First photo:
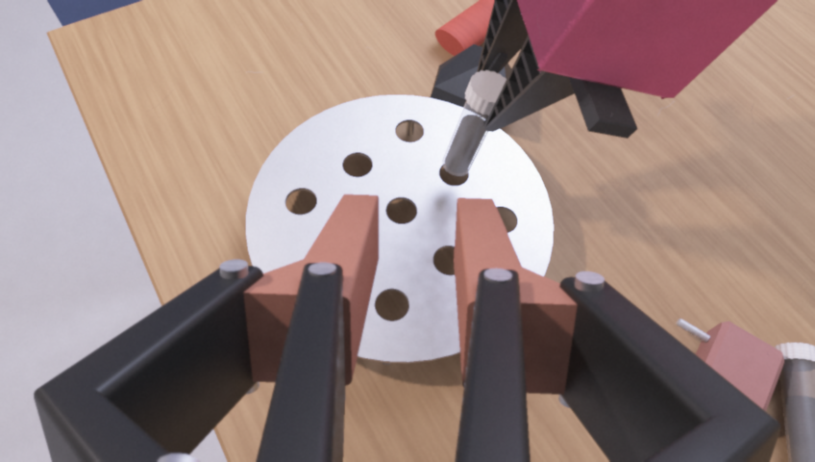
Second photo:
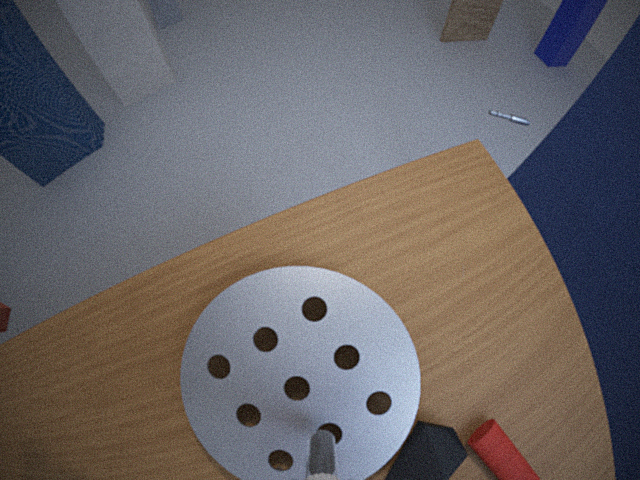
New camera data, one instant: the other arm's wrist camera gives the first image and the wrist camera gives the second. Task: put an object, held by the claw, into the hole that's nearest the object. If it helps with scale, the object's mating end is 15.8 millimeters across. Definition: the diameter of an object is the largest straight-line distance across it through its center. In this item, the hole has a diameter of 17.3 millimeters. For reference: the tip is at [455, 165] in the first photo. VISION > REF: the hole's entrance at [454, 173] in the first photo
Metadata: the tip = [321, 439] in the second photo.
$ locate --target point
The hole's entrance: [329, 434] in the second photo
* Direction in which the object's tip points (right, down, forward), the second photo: [0.00, 0.17, 0.98]
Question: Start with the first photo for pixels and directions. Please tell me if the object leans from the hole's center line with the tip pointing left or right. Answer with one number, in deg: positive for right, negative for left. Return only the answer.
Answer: -9
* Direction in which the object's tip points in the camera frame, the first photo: [-0.20, 0.51, 0.84]
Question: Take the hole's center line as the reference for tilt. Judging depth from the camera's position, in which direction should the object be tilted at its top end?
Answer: Toward the camera's position
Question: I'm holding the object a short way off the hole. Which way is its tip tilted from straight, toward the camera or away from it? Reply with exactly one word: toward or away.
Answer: toward
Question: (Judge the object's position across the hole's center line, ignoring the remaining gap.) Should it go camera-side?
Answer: No.
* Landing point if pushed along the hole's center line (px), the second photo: [321, 432]
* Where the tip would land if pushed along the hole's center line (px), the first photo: [452, 180]
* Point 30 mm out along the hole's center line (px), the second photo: [330, 450]
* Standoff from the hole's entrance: 15 mm
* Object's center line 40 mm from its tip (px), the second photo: [321, 476]
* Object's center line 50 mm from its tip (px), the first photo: [485, 99]
